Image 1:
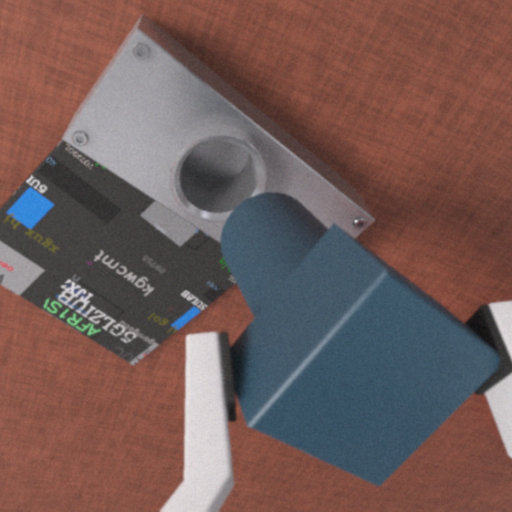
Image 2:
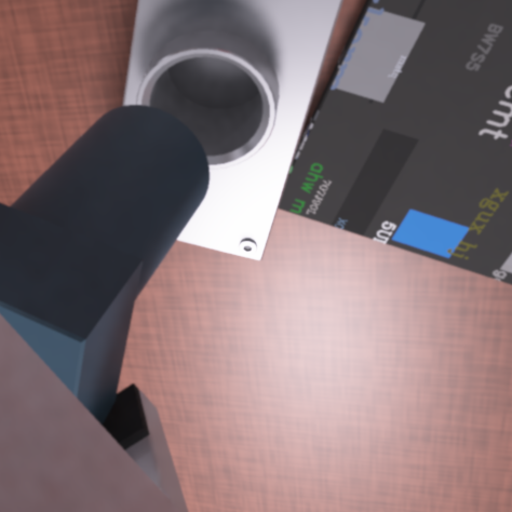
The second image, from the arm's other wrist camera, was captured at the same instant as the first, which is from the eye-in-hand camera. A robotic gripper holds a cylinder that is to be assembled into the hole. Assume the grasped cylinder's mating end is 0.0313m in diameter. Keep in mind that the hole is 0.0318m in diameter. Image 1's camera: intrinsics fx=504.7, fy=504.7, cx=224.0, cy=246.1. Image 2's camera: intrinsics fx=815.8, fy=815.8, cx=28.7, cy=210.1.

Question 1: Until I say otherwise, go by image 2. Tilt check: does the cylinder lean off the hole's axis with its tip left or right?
Right

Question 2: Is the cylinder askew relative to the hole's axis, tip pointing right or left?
Right
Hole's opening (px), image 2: (204, 111)

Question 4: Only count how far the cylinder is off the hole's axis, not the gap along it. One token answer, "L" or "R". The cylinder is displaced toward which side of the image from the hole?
L
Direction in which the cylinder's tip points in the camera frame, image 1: [-0.22, -0.41, 0.89]
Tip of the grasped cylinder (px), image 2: (145, 165)

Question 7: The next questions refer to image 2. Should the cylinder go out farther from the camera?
Yes

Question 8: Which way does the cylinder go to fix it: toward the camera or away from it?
Away from the camera, 8.1 mm.
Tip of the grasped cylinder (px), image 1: (267, 237)
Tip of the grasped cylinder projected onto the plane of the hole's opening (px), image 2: (178, 77)
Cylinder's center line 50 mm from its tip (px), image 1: (329, 320)
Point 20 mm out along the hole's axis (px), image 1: (222, 204)
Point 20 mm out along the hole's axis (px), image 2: (193, 148)
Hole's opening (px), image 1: (219, 180)
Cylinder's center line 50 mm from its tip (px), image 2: (43, 287)
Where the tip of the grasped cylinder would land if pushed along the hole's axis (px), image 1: (250, 177)
